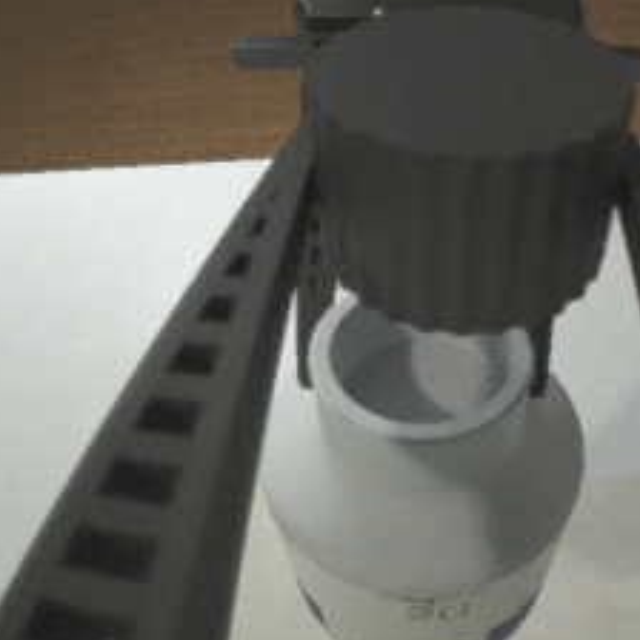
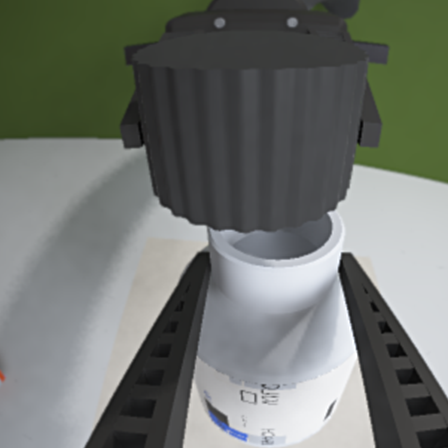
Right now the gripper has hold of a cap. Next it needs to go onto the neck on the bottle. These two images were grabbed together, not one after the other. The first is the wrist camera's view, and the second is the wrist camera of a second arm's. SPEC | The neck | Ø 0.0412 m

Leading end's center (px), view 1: [464, 231]
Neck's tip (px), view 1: [421, 348]
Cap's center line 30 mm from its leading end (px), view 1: [470, 73]
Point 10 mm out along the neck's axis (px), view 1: [421, 311]
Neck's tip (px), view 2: [276, 221]
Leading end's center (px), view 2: [250, 171]
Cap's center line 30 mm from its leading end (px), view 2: [250, 49]
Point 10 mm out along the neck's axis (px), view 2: [277, 193]
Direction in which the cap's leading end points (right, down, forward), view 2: [0.00, 0.70, 0.71]
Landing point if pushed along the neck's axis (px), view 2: [252, 238]
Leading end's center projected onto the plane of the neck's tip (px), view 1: [459, 316]

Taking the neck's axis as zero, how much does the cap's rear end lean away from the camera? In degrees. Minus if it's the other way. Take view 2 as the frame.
-0.3

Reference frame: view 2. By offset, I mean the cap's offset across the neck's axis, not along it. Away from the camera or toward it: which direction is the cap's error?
Toward the camera.
